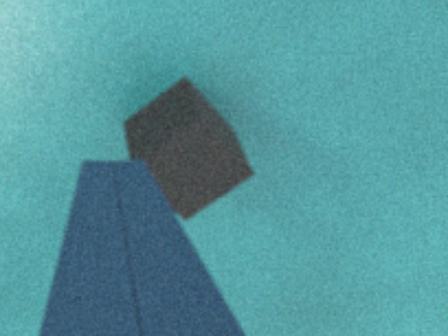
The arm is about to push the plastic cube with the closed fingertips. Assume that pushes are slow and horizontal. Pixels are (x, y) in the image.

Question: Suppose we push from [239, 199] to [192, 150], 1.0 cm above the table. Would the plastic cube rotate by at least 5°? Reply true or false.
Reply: false
